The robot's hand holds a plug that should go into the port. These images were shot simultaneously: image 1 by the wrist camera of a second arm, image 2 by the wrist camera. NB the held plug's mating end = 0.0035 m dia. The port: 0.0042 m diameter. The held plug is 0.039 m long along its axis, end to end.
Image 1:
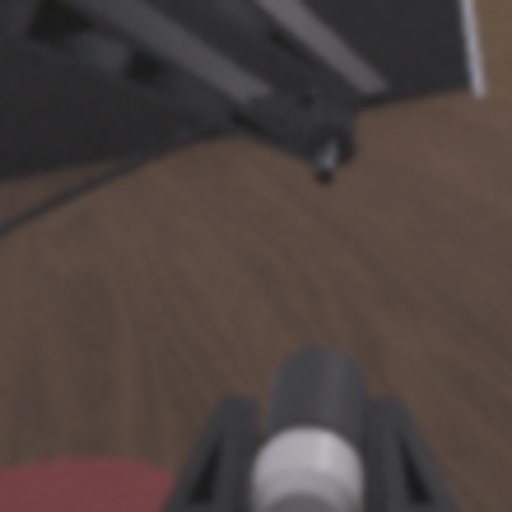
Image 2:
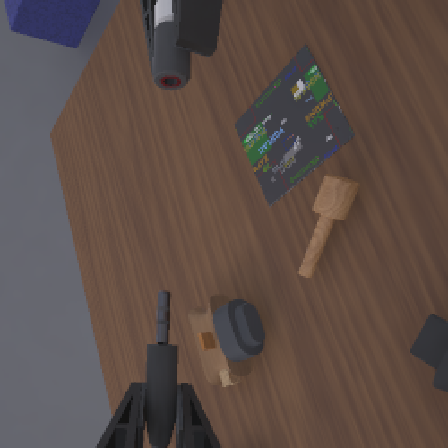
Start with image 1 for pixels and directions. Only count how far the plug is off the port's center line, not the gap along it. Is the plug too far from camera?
No

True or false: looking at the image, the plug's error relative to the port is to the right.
False

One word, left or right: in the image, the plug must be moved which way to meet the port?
right
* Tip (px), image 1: (323, 176)
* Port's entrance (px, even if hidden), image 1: (319, 386)
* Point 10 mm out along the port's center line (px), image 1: (325, 342)
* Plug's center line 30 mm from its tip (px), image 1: (334, 116)
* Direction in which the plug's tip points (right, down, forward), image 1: [-0.06, 0.32, -0.95]
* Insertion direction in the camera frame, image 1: [-0.06, 0.32, -0.95]
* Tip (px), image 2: (164, 291)
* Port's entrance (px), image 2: (170, 81)
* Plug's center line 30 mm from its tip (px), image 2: (160, 406)
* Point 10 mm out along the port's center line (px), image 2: (169, 115)
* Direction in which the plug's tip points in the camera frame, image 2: [0.03, -1.00, 0.09]
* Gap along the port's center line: 60.2 mm
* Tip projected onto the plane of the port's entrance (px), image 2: (170, 74)
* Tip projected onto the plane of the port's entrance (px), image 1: (289, 372)
